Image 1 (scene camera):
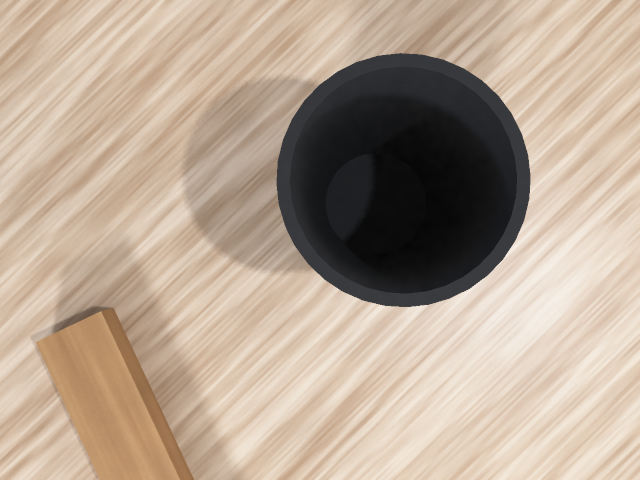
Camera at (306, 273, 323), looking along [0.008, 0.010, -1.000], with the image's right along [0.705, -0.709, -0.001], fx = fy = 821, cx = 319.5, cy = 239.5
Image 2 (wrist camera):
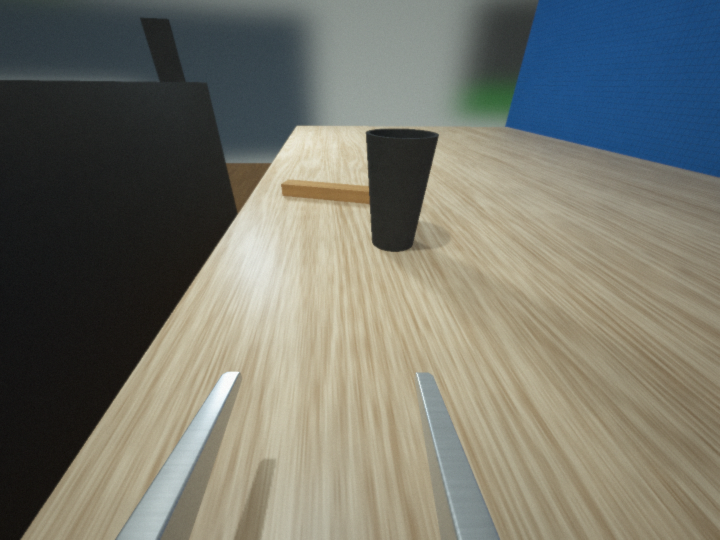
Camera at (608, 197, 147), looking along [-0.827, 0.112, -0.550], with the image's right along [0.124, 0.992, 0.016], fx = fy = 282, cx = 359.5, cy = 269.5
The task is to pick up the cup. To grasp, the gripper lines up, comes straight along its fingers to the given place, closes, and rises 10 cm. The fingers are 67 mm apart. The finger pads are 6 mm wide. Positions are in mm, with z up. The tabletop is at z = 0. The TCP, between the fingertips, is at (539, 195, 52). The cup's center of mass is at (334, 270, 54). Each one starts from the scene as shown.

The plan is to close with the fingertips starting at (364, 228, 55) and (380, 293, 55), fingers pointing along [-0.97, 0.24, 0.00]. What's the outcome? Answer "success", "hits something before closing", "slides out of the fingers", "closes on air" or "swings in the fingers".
closes on air

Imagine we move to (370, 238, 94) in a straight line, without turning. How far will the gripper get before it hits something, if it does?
All the way

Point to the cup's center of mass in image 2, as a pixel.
(396, 194)

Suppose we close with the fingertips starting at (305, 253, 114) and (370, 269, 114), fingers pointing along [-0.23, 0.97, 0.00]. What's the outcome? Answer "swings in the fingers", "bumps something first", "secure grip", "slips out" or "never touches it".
slips out

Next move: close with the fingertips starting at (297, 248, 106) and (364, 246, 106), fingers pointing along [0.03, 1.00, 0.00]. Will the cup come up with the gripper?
No

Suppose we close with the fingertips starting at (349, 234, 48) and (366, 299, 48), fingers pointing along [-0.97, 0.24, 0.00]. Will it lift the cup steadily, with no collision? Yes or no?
No

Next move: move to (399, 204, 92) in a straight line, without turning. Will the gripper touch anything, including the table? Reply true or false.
false

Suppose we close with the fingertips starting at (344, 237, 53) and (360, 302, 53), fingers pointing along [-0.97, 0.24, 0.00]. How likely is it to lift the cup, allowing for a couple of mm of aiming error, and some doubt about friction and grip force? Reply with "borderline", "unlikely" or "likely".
borderline
